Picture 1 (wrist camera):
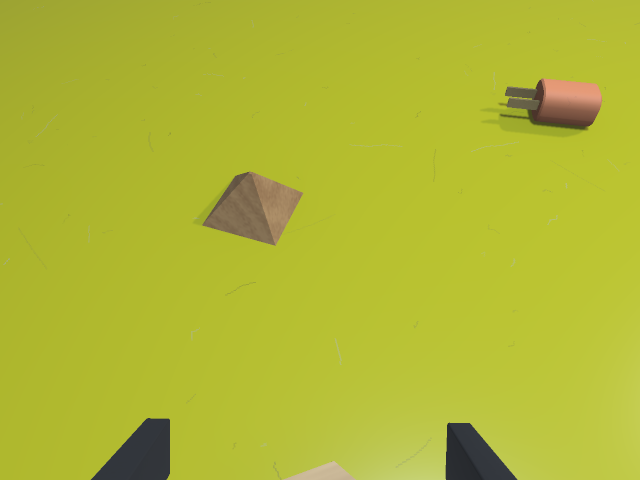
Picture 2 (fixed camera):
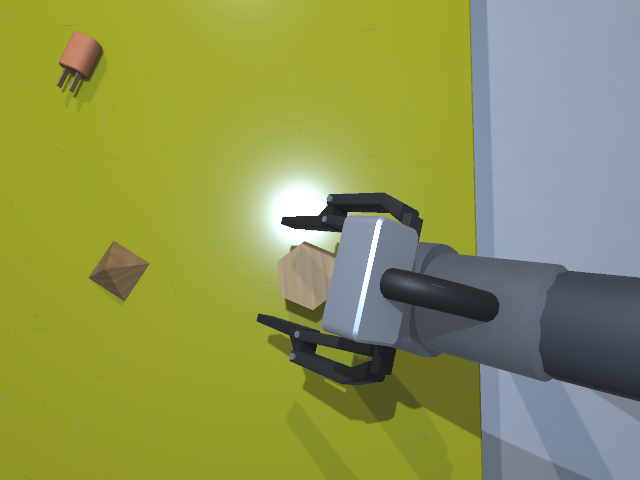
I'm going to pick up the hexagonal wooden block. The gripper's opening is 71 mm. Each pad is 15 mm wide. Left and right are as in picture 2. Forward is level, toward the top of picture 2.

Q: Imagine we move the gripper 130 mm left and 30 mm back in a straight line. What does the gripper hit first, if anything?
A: Nothing
